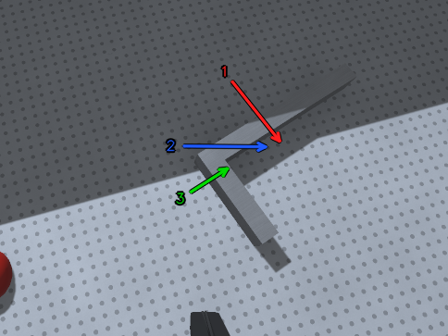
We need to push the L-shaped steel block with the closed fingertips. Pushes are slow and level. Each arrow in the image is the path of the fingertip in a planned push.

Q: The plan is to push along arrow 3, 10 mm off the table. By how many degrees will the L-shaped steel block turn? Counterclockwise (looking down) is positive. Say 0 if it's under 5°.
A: 0

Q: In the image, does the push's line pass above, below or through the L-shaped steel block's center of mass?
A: Through it

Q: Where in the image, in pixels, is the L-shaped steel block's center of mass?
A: (264, 143)

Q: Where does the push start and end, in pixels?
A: From (190, 191) to (227, 168)
